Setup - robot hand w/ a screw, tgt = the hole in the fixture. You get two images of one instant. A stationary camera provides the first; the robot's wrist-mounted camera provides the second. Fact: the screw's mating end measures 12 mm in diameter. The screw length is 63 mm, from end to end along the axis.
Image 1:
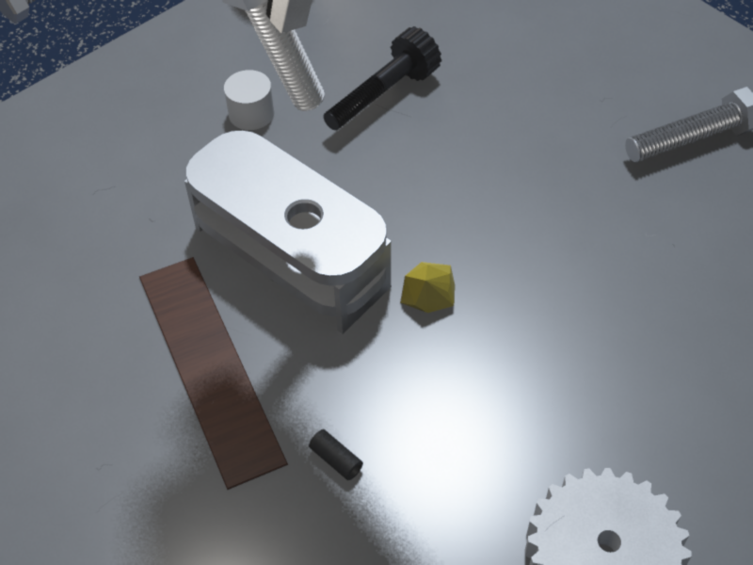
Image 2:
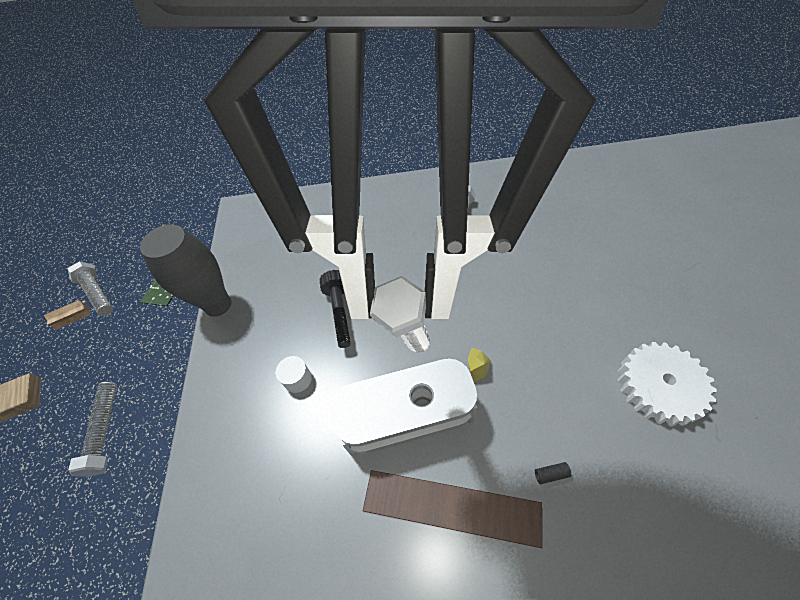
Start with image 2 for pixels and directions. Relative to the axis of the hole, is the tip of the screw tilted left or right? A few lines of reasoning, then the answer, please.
Tip at (418, 341)
50 mm back along its center line: (402, 313)
If it were straight, that would be at (413, 283)
The difference has a component of 13.3 px left
At about 2.55 px/mm, that's 13.3 / 2.55 = 5.2 mm
Its rear end leans asin(5.2 / 50) = 6° that way, so its tip points right
So: right
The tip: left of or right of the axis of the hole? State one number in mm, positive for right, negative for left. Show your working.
Tip at (418, 341), hole at (421, 395)
Gap along the axis ≈ 59.3 mm
Pushed straight in, it lands at (421, 384)
Its miss has a component of 1.2 px right
Scale that way ≈ 1.6 px/mm
Offset = 1.2 / 1.6 = 0.7 mm
So: 0.7
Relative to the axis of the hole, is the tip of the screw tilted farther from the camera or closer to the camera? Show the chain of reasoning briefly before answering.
Tip at (418, 341)
50 mm back along its center line: (402, 313)
If it were straight, that would be at (413, 283)
The difference has a component of 25.7 px closer to the camera
At about 2.12 px/mm, that's 25.7 / 2.12 = 12.1 mm
Its rear end leans asin(12.1 / 50) = 14° that way, so its tip points farther from the camera
So: farther
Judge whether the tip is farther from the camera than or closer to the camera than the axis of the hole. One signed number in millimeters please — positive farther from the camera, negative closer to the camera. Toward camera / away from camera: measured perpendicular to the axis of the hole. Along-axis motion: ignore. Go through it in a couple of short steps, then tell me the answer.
Image 2: tip at (418, 341), hole at (421, 395)
Image 1: tip at (309, 98), hole at (303, 214)
Let g be the gap along the axis, d the offset away from image 2's camera, and s the offset to the right in image 2
s ≈ 0.7 mm
In image 2 it looks 26.4 mm out along the axis: 0.34 g + 0.94 d = 26.4
In image 1 it looks 40.1 mm out along the axis: 0.64 g + 0.4 d - 0.66 s = 40.1
Solving: g = 59.2 mm, d = 6.7 mm
So: 6.7
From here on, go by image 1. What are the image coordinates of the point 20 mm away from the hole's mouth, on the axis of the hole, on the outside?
(300, 180)
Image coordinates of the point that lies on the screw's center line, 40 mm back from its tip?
(269, 18)
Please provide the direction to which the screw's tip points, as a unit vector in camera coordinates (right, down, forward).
[0.27, 0.51, 0.82]
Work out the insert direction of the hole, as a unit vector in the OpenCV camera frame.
[0.02, 0.59, 0.81]
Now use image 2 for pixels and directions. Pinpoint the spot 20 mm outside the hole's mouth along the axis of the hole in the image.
(420, 383)
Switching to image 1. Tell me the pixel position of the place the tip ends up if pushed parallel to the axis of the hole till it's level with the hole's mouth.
(318, 206)
